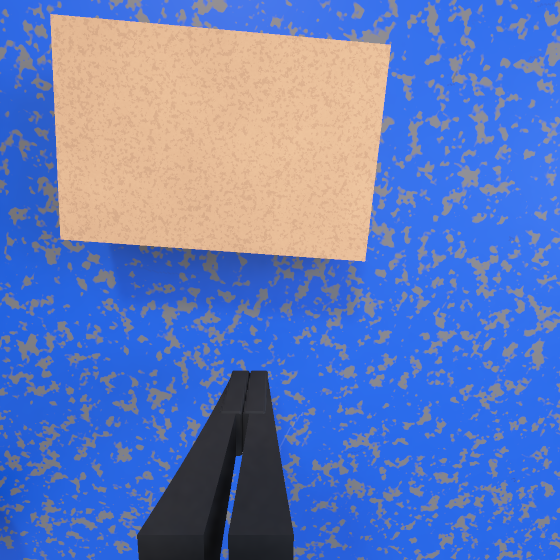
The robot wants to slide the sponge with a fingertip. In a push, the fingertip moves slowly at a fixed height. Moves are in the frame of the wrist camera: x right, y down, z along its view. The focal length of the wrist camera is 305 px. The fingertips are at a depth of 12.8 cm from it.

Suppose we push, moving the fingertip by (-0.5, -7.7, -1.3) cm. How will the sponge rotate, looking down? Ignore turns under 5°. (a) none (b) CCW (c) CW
a

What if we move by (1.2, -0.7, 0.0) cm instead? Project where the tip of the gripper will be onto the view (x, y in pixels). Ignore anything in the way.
(279, 371)

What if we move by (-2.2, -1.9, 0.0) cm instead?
(197, 343)

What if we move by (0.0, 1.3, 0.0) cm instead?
(250, 419)

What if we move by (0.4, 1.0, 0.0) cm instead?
(258, 411)

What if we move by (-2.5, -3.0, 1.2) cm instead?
(197, 313)
